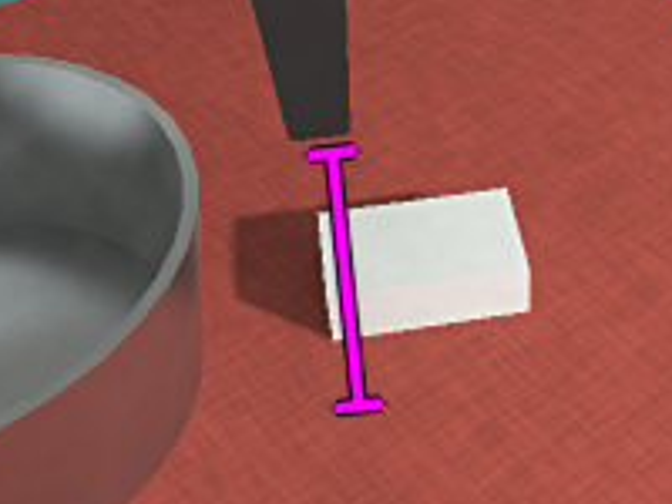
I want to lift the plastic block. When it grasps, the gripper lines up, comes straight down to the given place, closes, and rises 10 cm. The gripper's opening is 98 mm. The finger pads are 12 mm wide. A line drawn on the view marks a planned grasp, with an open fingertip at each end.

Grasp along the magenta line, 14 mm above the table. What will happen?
It's held firmly, and lifts cleanly.
